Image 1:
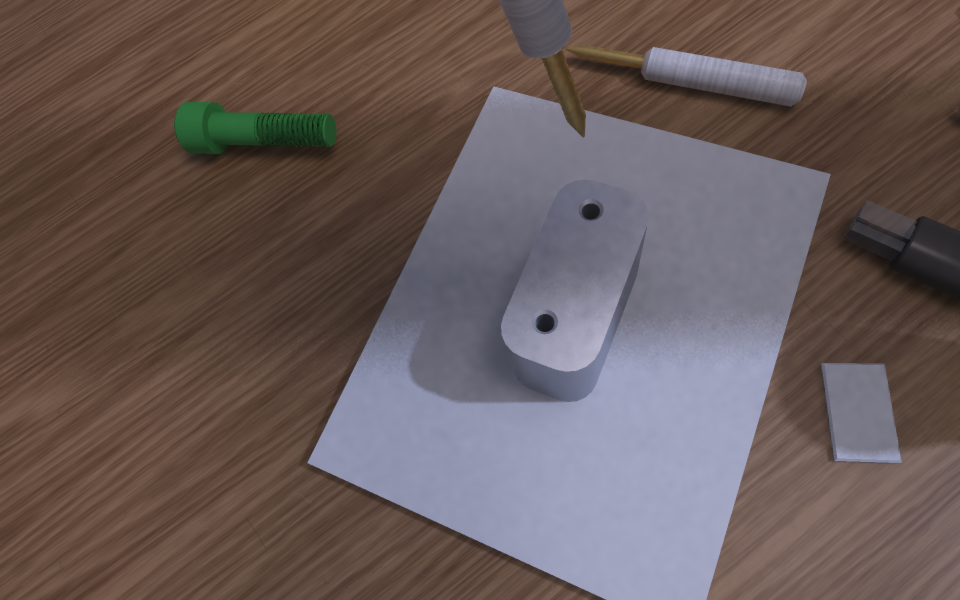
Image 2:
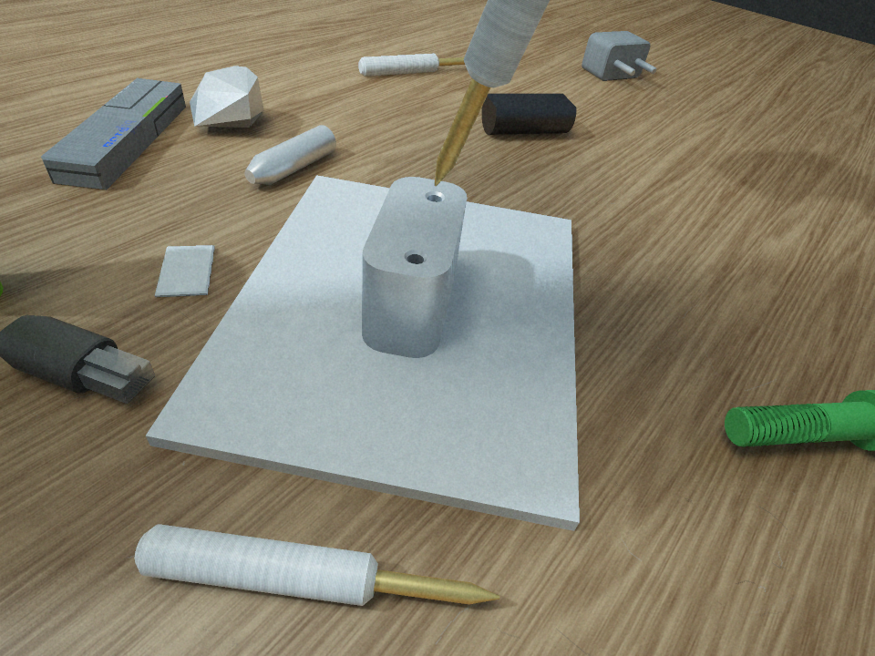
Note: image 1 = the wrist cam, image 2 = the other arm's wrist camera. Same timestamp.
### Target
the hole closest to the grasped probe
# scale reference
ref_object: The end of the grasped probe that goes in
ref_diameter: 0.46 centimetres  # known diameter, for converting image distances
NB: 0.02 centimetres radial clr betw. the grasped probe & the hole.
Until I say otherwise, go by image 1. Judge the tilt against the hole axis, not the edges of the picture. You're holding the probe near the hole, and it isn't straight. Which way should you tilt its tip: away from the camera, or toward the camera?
away

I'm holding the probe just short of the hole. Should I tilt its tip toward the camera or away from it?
Away from the camera.

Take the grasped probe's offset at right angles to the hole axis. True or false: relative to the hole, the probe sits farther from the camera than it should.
True

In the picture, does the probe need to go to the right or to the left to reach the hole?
It needs to go to the right.

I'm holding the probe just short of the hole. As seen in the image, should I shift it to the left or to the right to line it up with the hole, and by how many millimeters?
To the right, 2.3 mm

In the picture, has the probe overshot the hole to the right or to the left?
It has overshot to the left.

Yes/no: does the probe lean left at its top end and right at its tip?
yes
